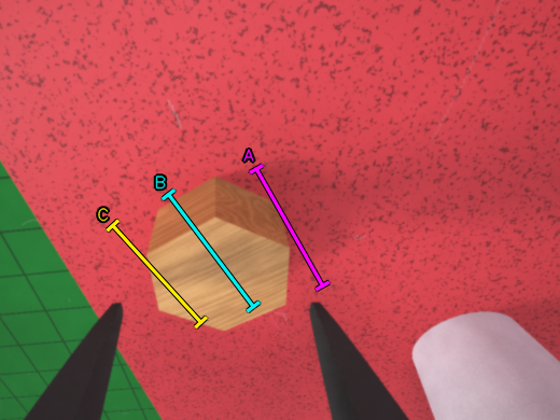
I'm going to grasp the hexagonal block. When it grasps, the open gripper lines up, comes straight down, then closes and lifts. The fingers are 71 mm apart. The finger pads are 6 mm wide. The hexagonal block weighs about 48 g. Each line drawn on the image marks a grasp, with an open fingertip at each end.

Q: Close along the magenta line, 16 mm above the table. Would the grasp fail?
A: Yes.
